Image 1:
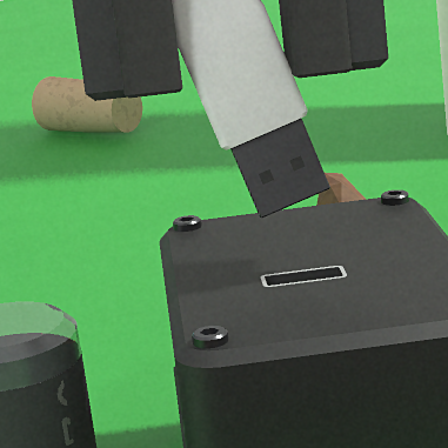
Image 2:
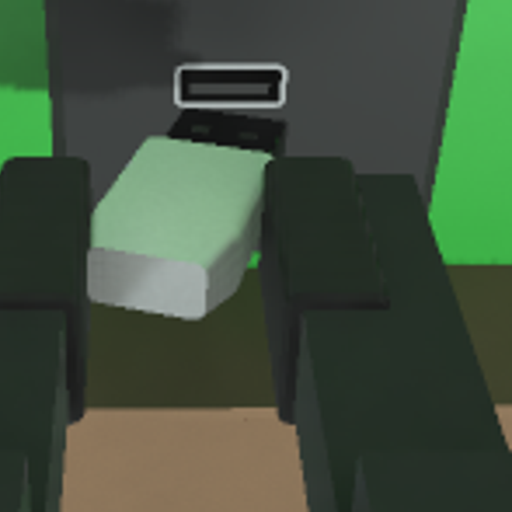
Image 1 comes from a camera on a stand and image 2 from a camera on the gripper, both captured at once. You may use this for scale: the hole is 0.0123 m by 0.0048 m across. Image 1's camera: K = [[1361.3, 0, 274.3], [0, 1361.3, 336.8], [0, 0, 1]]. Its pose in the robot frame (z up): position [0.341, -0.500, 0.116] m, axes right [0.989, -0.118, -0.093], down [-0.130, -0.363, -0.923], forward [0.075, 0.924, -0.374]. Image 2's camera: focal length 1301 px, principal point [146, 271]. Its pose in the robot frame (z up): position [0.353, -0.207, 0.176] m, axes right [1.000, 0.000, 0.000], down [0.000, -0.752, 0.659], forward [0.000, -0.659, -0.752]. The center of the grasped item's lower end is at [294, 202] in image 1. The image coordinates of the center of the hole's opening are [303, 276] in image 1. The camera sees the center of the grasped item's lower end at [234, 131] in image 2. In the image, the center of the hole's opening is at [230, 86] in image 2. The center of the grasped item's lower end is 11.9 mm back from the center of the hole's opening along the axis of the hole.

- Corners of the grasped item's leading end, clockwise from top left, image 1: [259, 216], [327, 186], [331, 188], [260, 218]
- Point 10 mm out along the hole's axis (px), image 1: [298, 216]
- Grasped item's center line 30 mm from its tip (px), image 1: [219, 23]
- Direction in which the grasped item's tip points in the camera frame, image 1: [0.39, 0.90, 0.19]
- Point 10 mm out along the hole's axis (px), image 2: [234, 133]
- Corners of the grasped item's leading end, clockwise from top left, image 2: [184, 106], [288, 120], [285, 157], [183, 142]
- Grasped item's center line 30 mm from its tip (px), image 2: [163, 253]
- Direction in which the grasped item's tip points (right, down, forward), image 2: [0.28, -0.47, 0.83]
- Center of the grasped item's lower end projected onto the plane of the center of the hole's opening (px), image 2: [229, 74]
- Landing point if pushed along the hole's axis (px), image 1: [301, 273]
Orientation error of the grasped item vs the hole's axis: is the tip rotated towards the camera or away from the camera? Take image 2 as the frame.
Away
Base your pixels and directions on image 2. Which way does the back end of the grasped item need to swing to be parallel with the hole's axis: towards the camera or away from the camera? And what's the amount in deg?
Away, 13°
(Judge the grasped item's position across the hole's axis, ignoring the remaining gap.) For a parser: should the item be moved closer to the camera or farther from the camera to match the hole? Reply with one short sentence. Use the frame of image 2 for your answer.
It should be moved farther from the camera.
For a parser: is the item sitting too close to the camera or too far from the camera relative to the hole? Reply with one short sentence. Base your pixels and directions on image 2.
It is too close to the camera.
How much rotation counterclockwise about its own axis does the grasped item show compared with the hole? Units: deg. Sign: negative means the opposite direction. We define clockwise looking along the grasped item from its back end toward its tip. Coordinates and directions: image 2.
0
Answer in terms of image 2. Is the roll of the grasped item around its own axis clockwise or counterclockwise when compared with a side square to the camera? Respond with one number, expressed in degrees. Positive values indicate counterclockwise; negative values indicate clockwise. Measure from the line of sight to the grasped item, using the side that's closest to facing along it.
+24
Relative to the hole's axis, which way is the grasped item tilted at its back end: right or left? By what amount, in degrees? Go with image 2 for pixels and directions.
Left, 15°
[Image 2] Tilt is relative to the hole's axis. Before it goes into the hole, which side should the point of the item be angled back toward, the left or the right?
It should be angled back toward the left.
